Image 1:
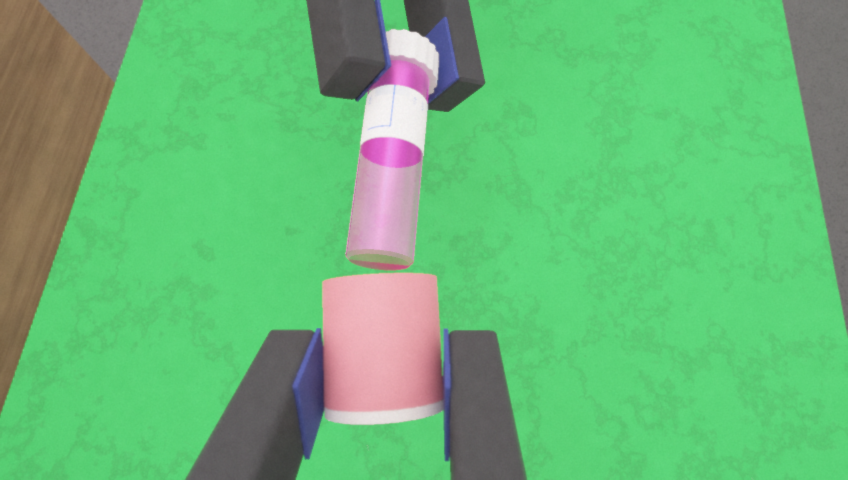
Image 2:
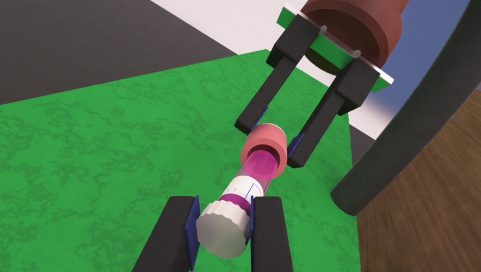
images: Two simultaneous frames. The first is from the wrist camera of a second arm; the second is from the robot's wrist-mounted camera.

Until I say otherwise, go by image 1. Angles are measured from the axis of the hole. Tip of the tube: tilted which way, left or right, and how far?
8° to the left
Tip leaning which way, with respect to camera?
Toward the camera.
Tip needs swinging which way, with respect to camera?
Away from the camera.
